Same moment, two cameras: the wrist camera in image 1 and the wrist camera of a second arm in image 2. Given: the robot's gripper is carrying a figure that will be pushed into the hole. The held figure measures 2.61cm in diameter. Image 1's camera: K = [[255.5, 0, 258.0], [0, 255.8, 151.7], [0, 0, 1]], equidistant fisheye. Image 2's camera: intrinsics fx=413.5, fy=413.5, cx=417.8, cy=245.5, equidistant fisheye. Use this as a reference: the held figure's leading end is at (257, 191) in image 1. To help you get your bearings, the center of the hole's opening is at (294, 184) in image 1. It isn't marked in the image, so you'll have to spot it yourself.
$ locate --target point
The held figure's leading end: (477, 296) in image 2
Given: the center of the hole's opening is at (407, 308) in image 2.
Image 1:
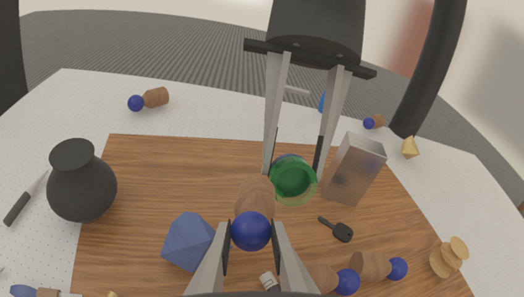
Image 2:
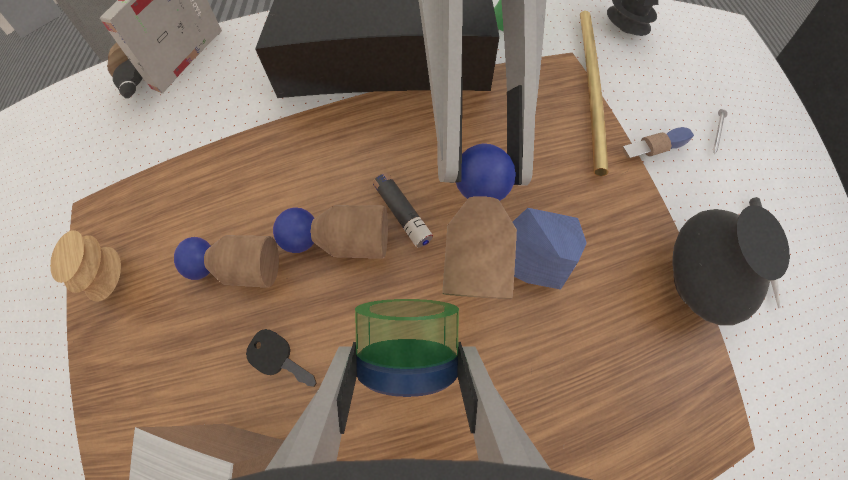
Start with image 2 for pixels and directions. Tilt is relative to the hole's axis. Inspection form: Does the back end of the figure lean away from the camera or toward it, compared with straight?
The back end leans 9° away from the camera.

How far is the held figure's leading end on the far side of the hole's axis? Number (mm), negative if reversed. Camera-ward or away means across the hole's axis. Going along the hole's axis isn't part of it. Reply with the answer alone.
+11.3

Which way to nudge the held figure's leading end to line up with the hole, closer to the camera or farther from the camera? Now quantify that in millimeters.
closer, 11.3 mm

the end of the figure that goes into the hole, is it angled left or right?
left

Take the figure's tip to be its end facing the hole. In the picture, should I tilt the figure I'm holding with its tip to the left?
No
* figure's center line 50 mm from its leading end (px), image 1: (250, 235)
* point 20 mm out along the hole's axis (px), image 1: (299, 195)
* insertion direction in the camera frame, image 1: [-0.03, -0.23, 0.97]
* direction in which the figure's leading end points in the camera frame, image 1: [0.07, -0.35, 0.93]
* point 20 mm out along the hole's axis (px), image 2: (407, 250)
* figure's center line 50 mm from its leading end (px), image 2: (485, 165)
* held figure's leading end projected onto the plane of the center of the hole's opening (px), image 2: (477, 302)
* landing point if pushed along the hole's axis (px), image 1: (257, 190)
